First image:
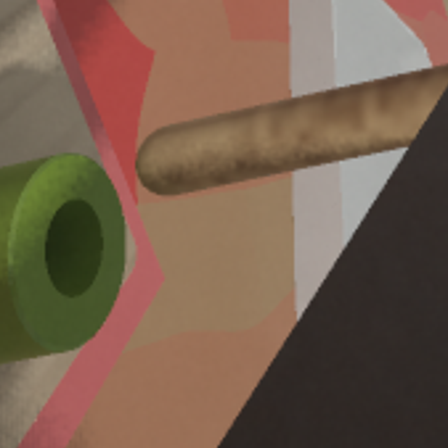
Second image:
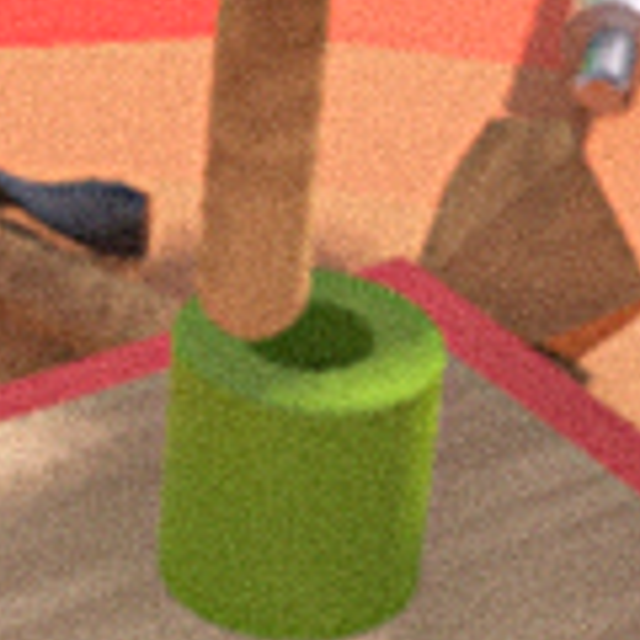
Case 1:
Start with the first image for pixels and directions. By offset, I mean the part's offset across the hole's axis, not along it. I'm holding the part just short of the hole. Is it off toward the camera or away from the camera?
It's off away from the camera.
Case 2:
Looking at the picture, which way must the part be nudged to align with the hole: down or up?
Down
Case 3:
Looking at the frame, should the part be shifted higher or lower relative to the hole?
Lower
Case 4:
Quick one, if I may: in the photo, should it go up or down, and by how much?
Down, 7.1 mm
